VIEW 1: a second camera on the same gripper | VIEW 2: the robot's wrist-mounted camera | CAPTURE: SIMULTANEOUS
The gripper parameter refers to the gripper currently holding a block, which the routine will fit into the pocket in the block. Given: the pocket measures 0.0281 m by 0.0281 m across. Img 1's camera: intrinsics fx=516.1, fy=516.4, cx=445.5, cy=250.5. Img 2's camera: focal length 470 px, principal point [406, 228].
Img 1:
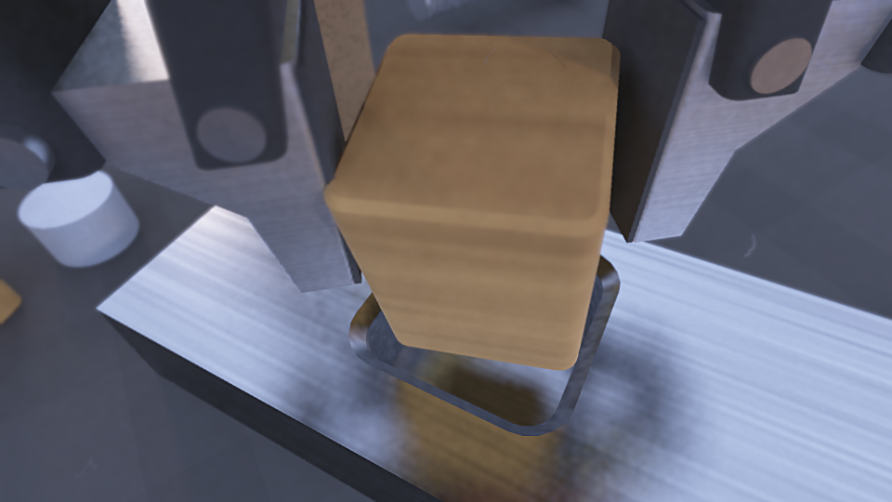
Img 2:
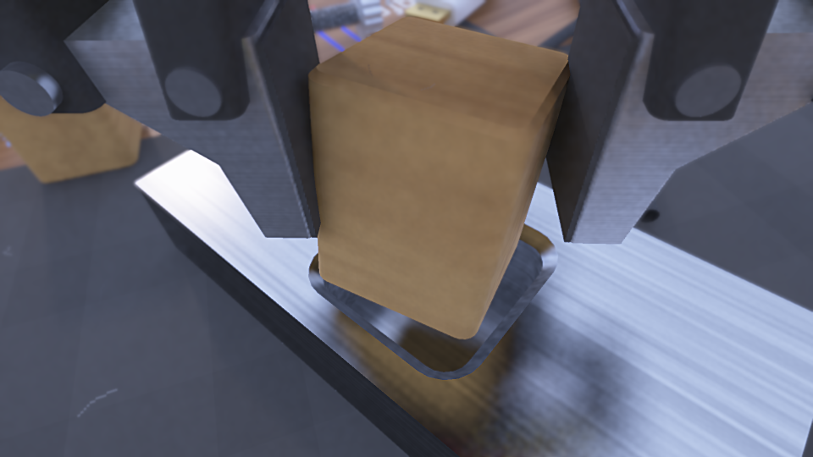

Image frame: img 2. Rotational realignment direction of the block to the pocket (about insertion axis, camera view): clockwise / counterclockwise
clockwise
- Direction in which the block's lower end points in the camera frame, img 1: [0.13, 0.54, 0.83]
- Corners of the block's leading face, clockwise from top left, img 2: [392, 197], [513, 241], [466, 341], [321, 277]
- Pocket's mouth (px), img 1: [488, 302]
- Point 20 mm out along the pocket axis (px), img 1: [491, 198]
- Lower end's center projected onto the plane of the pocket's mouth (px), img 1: [495, 291]
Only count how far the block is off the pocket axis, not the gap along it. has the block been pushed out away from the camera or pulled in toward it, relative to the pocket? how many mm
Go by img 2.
pulled in toward the camera, 1.6 mm
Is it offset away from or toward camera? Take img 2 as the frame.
Toward
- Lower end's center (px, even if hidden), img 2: [423, 258]
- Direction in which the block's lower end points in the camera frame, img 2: [-0.08, 0.75, 0.65]
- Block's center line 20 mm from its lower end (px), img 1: [486, 188]
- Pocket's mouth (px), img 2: [433, 260]
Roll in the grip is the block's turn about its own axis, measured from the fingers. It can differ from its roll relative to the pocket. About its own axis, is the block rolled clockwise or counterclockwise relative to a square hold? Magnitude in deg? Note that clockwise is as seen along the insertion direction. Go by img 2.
Clockwise, 22.3°
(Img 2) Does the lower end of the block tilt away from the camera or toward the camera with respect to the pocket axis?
Toward
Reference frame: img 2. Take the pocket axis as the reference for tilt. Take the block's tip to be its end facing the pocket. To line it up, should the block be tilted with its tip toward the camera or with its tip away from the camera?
Tilt it 7.4° with its tip away from the camera.
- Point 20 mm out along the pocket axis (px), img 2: [433, 165]
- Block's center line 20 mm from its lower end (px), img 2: [440, 146]
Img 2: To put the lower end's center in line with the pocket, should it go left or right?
Right
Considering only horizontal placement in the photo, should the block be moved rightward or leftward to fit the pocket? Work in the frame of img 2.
It should be moved rightward.
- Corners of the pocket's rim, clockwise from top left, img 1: [447, 211], [613, 267], [546, 431], [351, 340]
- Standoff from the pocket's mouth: 2.7 mm
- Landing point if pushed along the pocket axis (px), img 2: [423, 268]
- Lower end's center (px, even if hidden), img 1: [495, 279]
